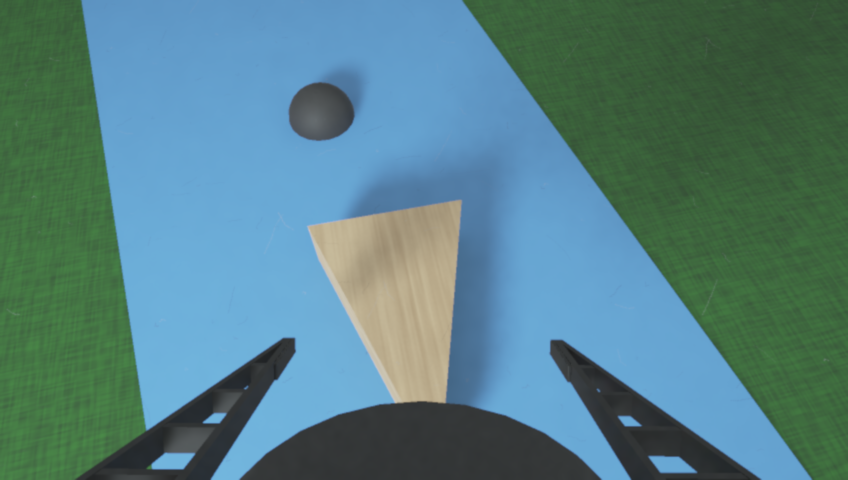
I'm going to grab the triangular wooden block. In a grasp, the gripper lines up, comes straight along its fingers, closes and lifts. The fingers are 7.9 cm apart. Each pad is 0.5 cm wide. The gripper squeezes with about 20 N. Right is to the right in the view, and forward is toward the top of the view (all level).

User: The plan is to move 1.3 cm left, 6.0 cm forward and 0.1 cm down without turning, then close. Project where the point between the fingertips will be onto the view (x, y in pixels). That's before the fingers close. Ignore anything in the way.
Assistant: (387, 191)

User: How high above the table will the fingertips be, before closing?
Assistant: 4.4 cm

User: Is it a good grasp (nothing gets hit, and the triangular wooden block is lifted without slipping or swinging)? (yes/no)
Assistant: no

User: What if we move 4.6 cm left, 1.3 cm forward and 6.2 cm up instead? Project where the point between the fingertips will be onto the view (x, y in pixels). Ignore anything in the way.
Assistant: (219, 195)

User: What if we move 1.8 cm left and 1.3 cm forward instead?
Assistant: (367, 308)

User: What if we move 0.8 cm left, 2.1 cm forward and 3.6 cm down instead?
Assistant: (402, 325)
